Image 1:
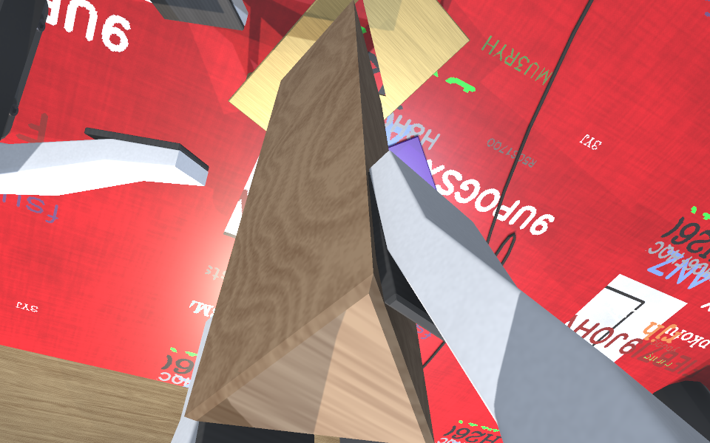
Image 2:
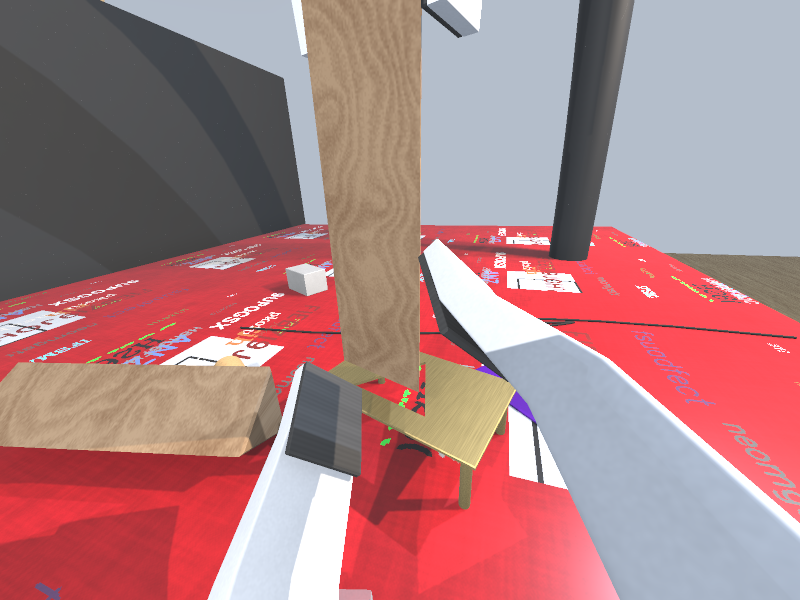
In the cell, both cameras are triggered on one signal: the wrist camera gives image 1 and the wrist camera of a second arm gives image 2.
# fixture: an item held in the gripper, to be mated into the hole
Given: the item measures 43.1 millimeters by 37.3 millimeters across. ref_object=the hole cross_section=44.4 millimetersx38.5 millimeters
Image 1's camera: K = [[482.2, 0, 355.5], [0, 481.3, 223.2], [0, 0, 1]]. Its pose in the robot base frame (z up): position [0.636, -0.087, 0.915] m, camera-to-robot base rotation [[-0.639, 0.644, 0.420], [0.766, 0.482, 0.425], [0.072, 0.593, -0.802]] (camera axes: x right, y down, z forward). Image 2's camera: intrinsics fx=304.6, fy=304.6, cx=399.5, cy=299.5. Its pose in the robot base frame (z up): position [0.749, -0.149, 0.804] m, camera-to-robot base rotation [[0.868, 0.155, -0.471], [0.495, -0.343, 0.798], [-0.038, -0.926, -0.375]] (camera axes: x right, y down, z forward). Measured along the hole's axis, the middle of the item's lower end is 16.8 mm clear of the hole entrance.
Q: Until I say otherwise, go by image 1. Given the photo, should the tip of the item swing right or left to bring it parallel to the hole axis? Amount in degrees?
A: Left, 3°
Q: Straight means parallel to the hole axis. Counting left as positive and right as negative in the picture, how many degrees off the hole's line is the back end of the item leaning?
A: 3°
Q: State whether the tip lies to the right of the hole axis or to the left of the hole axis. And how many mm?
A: Left, 4 mm
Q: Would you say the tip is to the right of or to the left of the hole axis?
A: Left
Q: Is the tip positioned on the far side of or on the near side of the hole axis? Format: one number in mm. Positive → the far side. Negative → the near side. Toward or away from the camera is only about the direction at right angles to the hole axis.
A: -4
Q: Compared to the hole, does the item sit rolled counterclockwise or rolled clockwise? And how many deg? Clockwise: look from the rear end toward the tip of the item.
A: Counterclockwise, 1°
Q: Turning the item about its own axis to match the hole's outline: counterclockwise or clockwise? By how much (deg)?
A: Clockwise, 1°
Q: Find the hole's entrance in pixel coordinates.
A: (346, 57)
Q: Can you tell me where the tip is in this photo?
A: (338, 62)
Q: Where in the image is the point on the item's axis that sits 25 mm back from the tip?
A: (338, 85)
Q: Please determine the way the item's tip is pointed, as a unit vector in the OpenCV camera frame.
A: [-0.02, -0.60, 0.80]
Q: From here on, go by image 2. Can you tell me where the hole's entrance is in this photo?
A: (400, 385)
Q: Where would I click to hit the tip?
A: (394, 363)
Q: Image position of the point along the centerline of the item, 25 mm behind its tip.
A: (392, 318)
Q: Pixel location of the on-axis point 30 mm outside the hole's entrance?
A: (398, 334)
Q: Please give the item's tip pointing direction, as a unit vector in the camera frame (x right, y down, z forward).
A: [0.02, 0.91, 0.42]
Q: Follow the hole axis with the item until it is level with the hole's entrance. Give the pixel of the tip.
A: (395, 391)
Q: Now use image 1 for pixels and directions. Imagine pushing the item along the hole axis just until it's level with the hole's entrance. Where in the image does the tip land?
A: (337, 50)
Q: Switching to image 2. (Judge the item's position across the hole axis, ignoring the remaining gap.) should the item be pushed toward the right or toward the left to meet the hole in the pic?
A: toward the right
